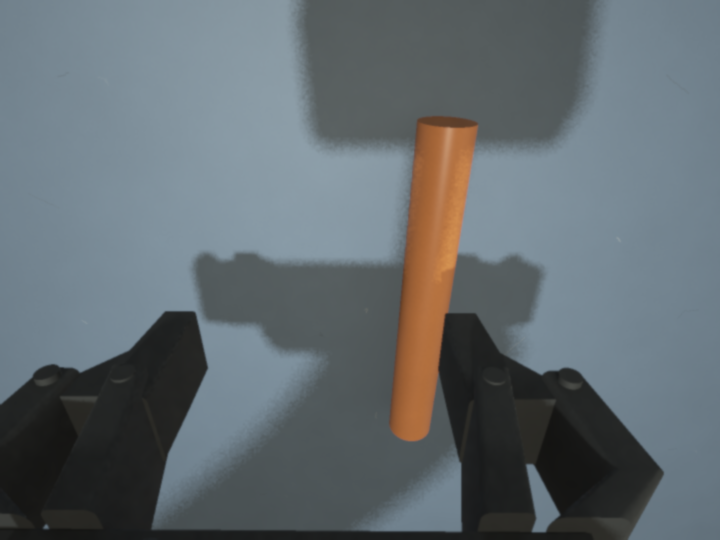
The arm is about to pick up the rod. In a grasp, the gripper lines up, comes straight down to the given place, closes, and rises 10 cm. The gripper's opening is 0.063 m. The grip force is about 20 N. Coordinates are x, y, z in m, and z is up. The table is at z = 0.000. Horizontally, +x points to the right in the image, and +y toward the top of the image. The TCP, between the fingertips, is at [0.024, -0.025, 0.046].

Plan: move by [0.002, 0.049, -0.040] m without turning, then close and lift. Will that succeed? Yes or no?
No
